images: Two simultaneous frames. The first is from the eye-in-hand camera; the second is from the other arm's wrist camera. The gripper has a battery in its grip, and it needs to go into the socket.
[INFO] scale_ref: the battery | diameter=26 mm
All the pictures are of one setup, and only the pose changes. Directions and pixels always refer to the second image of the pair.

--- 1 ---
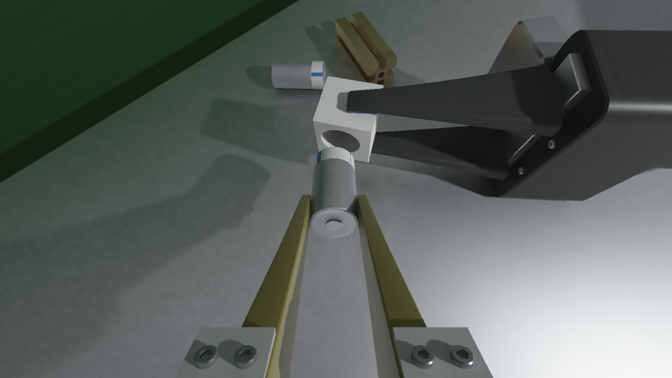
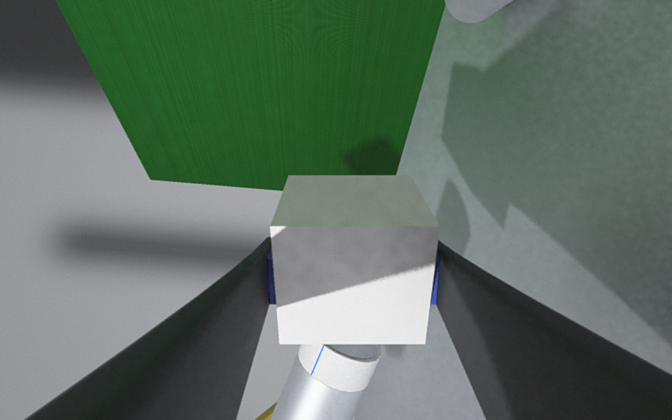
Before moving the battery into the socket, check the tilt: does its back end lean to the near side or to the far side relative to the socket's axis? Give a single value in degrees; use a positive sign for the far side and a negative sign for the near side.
-16

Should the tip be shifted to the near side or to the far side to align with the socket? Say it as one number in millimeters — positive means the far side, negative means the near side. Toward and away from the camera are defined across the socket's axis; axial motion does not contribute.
-0.2

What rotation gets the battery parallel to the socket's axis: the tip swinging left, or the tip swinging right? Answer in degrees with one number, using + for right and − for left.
-21

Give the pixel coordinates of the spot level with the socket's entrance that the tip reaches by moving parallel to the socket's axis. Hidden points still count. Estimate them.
(346, 298)

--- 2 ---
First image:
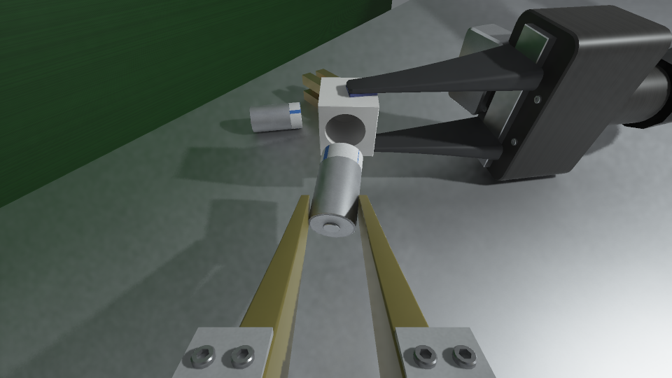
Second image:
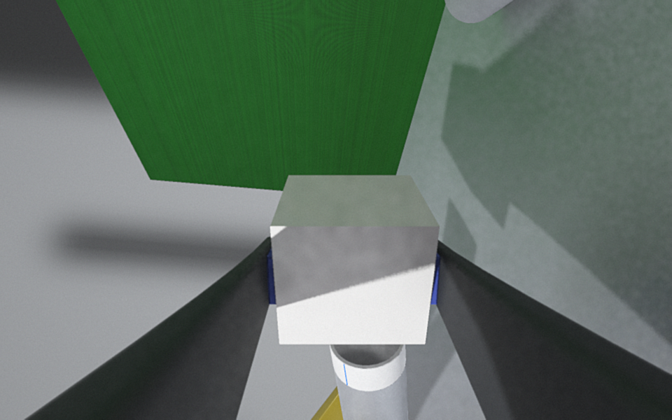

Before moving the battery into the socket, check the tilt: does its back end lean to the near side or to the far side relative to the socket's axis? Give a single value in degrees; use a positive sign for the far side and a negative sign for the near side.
6

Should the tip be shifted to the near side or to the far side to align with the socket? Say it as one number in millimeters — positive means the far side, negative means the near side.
-2.0

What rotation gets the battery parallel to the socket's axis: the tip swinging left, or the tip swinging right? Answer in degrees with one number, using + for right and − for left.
6

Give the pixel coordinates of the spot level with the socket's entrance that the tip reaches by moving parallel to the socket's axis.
(368, 296)

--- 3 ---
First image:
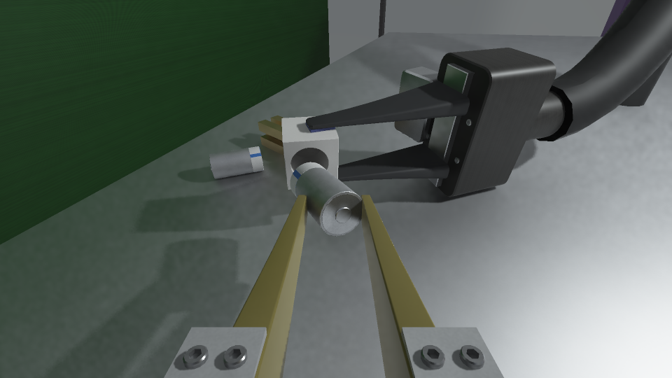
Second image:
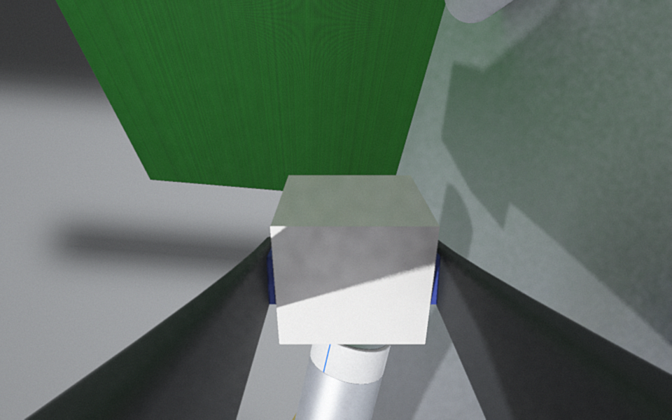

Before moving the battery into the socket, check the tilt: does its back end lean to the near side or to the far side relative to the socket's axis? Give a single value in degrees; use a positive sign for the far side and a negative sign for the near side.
-17

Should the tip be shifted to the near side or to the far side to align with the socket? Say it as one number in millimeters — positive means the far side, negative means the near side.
-2.3

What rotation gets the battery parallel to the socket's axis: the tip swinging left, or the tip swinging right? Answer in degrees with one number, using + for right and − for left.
-12

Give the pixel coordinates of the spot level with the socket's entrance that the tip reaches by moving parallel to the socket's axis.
(355, 294)
